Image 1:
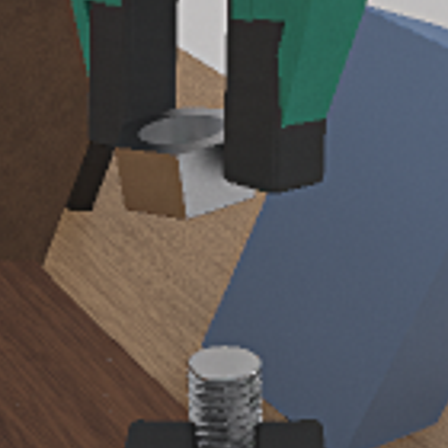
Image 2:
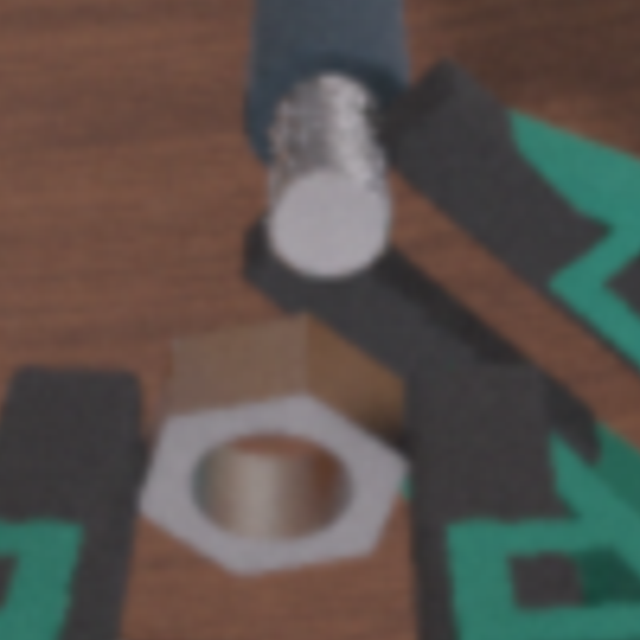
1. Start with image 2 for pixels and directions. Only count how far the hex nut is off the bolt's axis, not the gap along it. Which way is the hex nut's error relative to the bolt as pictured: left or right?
Left
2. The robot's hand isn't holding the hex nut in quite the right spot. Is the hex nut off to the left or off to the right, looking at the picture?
It's off to the left.
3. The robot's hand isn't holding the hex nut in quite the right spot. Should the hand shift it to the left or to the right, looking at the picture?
It should shift it to the right.
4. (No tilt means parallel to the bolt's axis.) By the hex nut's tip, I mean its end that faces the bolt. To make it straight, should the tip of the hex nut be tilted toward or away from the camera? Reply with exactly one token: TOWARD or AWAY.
AWAY
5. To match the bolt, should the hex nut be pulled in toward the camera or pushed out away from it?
Pulled in
